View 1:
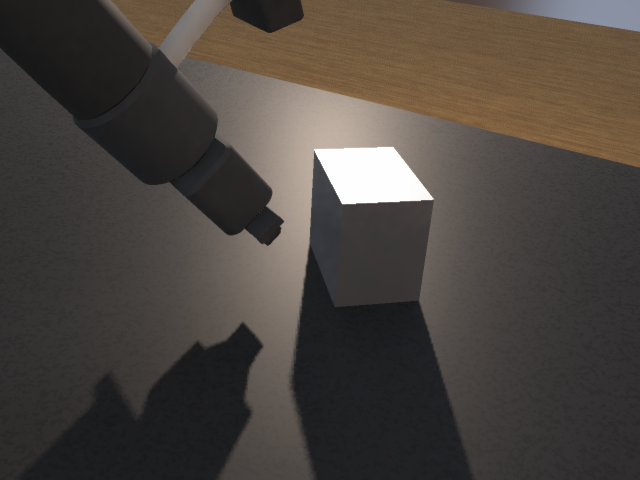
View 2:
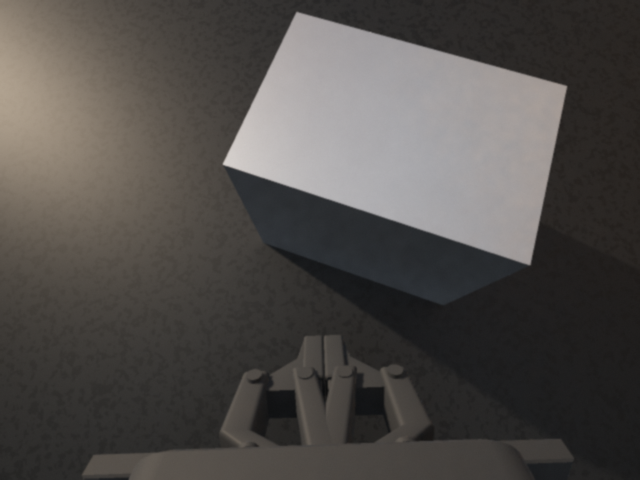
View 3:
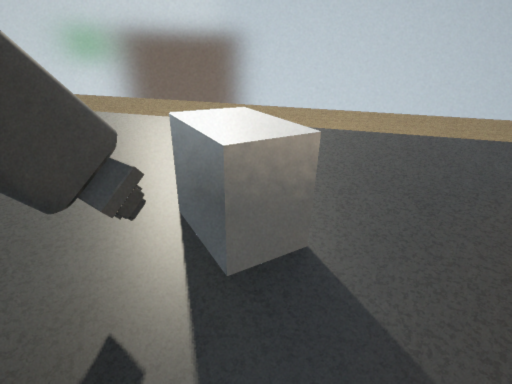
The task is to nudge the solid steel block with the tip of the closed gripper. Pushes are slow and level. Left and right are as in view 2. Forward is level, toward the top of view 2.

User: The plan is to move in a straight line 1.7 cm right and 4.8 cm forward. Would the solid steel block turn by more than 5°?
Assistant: No.

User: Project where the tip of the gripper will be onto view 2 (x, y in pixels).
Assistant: (366, 222)

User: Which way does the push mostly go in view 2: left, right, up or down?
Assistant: up
